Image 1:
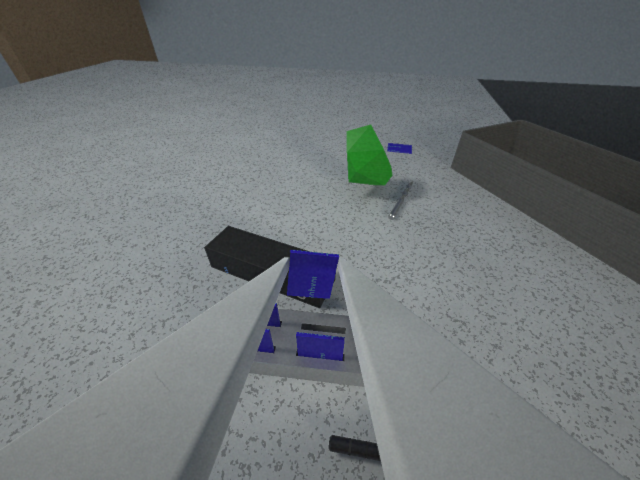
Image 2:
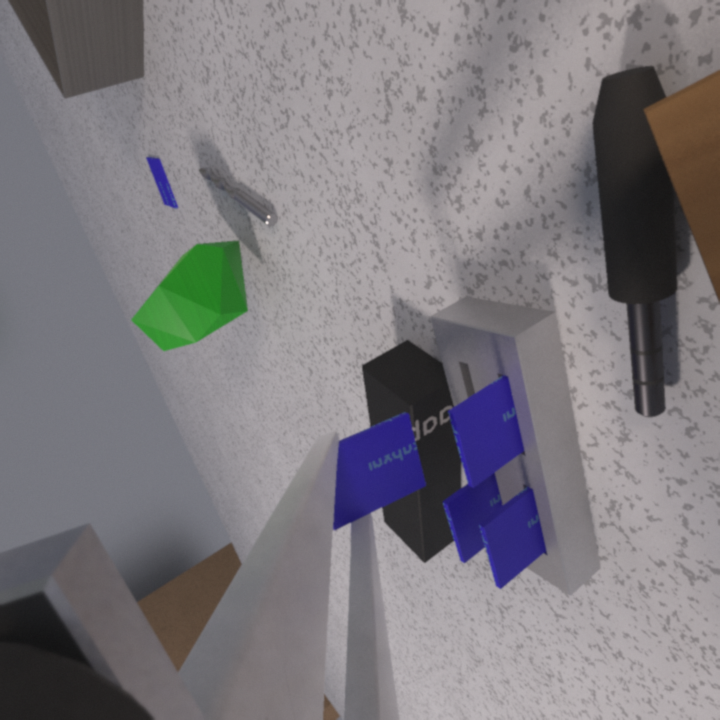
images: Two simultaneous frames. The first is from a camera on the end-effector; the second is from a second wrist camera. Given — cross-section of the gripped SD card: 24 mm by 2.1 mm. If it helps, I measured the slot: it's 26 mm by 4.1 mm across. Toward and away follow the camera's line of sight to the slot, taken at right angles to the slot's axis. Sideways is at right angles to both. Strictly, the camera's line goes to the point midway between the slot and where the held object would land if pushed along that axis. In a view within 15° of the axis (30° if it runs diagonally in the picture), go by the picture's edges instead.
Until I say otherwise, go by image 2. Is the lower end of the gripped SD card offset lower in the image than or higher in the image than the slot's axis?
lower
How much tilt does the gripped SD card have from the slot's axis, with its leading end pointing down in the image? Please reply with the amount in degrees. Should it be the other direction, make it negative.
8
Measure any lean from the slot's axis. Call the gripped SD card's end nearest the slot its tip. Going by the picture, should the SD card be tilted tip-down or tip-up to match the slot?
tip-up
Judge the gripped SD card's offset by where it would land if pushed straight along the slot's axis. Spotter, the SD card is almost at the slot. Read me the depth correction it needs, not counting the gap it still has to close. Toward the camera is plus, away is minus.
+12.2 mm
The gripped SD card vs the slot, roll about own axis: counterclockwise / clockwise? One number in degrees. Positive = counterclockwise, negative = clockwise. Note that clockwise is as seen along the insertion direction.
7
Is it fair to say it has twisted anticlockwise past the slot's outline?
Yes
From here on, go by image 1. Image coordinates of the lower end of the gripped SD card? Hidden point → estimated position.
(308, 295)
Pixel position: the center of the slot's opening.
(323, 328)
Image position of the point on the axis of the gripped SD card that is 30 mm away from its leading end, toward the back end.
(314, 256)
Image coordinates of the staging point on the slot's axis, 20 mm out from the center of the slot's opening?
(323, 308)
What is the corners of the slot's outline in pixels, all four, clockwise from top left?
(301, 323), (346, 327), (345, 334), (300, 329)
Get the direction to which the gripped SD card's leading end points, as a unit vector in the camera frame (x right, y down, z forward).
[-0.13, 0.77, 0.62]
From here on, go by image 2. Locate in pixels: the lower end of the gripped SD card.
(415, 449)
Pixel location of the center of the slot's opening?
(472, 400)
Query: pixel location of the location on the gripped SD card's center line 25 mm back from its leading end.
(343, 482)
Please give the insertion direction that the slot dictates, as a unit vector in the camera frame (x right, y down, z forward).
[0.80, -0.45, 0.40]
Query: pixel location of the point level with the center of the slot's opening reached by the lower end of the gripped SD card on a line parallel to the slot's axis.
(461, 419)
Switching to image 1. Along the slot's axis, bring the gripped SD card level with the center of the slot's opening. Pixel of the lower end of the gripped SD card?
(309, 314)
